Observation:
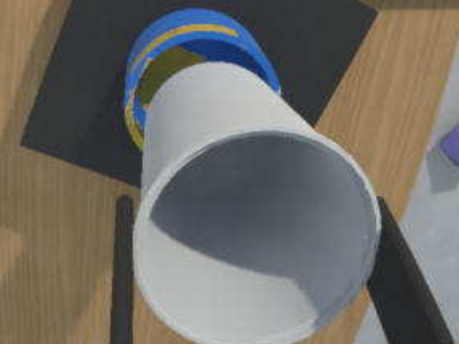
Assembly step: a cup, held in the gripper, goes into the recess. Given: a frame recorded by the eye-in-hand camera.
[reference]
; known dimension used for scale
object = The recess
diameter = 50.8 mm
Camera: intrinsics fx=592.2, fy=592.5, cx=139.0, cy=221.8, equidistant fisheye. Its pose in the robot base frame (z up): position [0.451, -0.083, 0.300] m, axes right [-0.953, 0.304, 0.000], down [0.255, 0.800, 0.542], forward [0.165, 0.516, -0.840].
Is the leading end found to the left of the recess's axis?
no
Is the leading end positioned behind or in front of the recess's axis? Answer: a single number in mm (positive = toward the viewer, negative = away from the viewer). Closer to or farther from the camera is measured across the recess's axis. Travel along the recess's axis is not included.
0.4
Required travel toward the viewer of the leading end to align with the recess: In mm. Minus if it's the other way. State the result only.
-0.4
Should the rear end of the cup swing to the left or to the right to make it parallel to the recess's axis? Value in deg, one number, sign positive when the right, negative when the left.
-2
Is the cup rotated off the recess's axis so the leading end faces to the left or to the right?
left
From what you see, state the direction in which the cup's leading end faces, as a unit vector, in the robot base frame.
[0.04, 0.12, -0.99]
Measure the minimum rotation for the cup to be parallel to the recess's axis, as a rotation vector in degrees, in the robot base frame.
[-7, 2, 0]
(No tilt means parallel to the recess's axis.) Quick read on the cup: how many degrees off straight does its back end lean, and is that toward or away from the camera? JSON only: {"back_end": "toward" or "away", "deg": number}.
{"back_end": "toward", "deg": 7}
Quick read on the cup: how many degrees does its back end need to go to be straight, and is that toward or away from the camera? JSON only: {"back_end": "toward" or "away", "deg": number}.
{"back_end": "away", "deg": 7}
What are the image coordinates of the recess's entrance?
(203, 107)
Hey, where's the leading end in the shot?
(214, 130)
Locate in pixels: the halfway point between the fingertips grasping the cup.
(251, 229)
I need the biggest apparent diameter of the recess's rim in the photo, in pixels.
141 px
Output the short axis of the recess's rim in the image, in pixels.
130 px
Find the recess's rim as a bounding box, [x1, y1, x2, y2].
[132, 38, 273, 169]
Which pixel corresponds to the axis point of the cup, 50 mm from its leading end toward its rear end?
(237, 190)
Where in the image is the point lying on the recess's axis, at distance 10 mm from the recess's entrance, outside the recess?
(206, 117)
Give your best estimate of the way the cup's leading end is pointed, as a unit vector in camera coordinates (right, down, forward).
[0.00, -0.43, 0.90]
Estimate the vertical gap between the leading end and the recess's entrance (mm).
22.2 mm
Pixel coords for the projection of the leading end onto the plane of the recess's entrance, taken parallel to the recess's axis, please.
(207, 105)
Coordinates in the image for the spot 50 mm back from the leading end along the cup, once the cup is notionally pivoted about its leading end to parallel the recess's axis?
(235, 212)
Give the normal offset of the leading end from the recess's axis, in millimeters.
1.3 mm
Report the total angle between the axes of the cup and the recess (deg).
7 degrees
